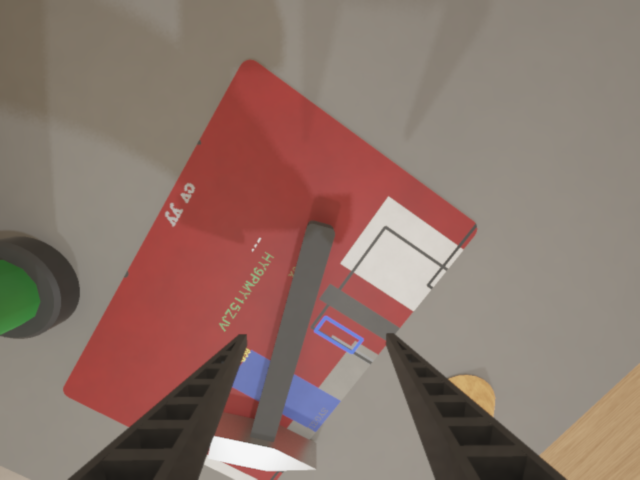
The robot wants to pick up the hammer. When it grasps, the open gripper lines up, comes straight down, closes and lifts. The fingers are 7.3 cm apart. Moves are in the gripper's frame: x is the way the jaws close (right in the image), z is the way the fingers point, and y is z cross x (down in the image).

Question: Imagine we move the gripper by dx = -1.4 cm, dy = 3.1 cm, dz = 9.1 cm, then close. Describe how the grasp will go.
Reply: It swings in the fingers, since they grip too far from its center of mass.
